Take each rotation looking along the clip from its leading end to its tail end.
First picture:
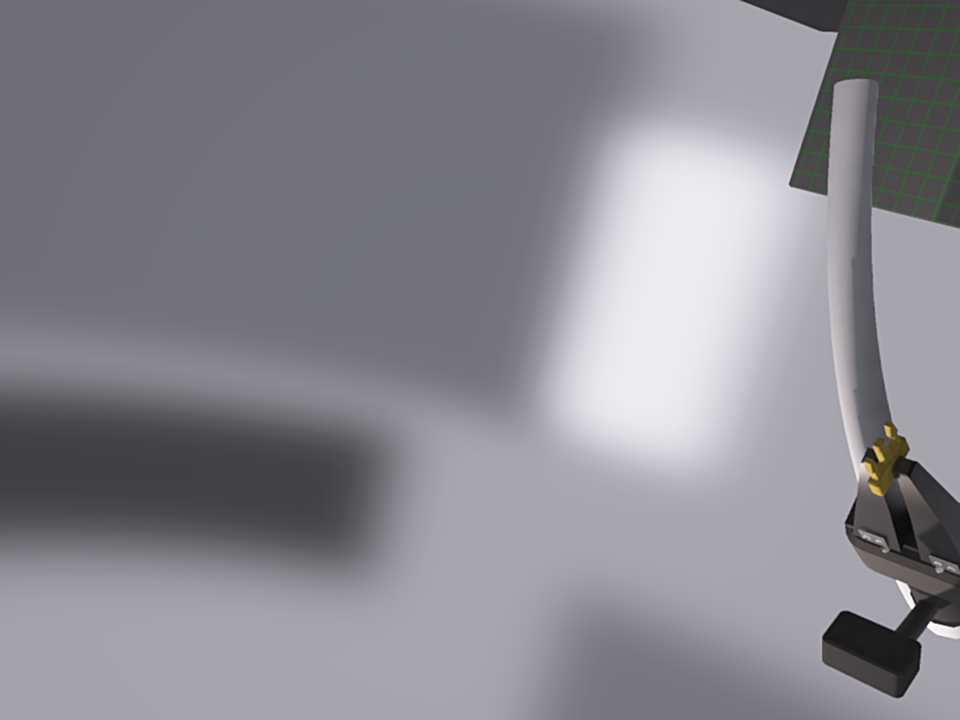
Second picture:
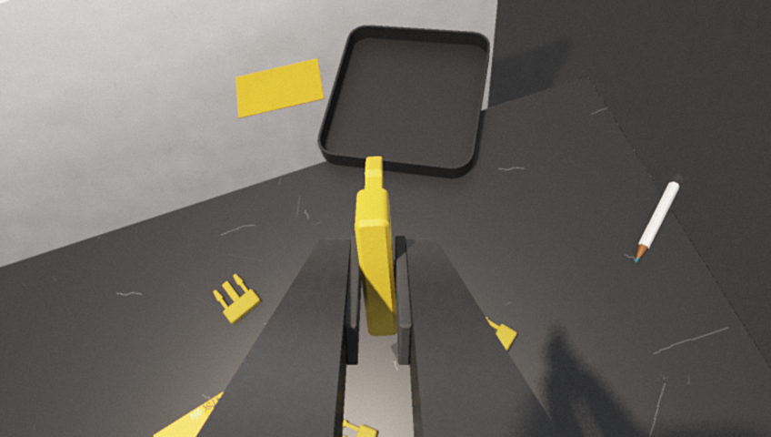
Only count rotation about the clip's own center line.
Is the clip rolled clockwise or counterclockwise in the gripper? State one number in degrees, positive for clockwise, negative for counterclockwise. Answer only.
+5
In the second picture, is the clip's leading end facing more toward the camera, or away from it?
Away
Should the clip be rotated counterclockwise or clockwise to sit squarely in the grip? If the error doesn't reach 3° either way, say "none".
Counterclockwise
